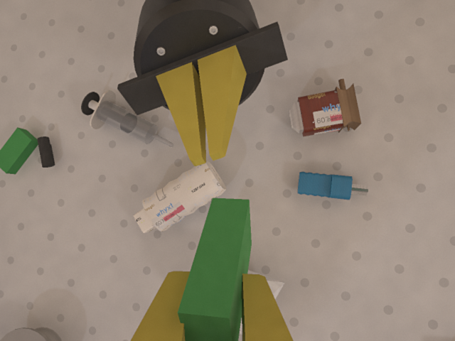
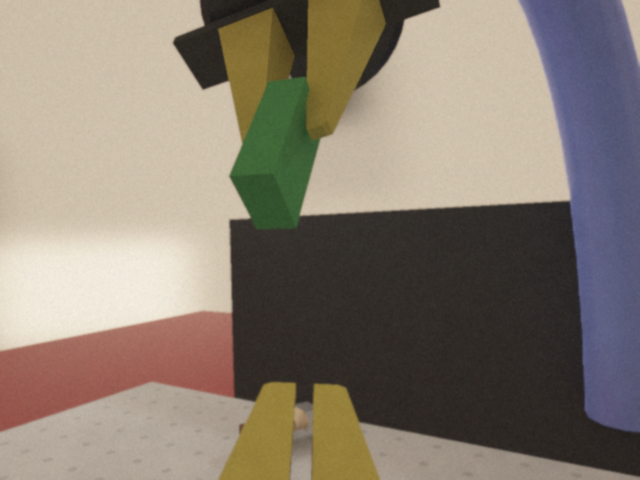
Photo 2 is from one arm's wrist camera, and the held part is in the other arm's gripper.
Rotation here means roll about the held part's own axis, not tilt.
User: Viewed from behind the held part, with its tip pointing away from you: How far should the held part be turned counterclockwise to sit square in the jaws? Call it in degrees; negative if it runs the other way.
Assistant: -7
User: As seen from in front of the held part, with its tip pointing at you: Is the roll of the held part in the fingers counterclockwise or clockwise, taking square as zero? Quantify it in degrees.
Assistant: Clockwise, 7 deg
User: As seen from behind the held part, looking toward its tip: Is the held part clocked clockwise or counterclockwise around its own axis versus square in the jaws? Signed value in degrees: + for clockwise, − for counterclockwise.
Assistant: -7
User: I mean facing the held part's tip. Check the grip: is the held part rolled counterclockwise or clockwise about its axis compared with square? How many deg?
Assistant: Clockwise, 7 deg
